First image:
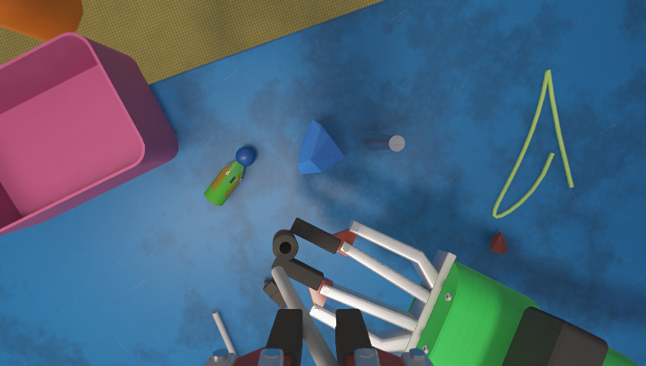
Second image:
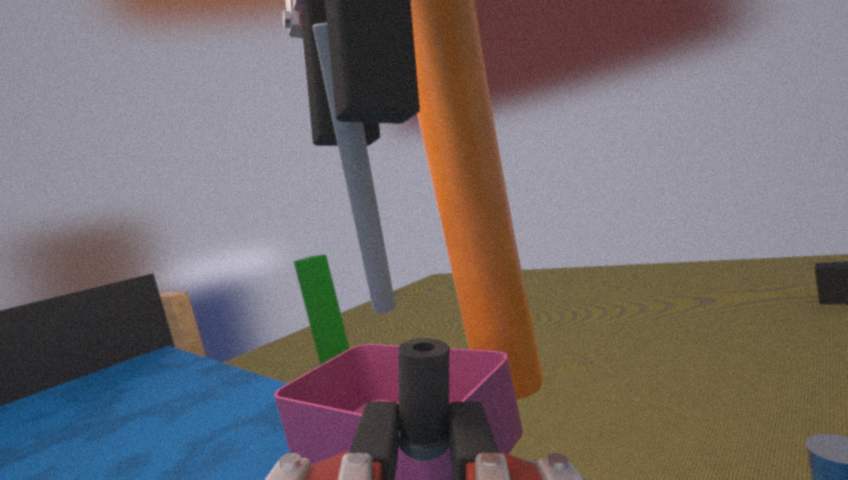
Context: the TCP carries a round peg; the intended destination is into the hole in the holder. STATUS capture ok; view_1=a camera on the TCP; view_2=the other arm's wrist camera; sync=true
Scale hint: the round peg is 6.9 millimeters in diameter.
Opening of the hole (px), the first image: [285, 247]
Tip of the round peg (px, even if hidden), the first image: [277, 271]
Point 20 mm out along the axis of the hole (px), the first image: [286, 253]
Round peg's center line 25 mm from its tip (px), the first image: [290, 295]
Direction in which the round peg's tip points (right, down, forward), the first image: [-0.38, -0.22, 0.90]
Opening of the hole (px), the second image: [424, 346]
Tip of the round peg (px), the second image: [384, 307]
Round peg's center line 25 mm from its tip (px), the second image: [369, 233]
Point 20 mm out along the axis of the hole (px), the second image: [424, 283]
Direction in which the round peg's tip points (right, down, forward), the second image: [0.12, 0.88, 0.46]
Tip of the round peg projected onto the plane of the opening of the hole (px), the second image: [384, 347]
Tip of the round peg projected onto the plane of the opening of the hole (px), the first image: [277, 266]
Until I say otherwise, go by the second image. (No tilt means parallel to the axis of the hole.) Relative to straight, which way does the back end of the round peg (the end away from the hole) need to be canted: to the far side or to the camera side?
Far side
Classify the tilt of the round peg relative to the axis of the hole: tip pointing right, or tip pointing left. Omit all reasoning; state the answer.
Right
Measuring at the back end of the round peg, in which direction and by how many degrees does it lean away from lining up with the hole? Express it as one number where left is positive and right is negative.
+8°
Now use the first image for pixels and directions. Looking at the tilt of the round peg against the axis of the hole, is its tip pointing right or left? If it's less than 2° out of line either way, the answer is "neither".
Left
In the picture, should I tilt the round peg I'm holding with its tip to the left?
No
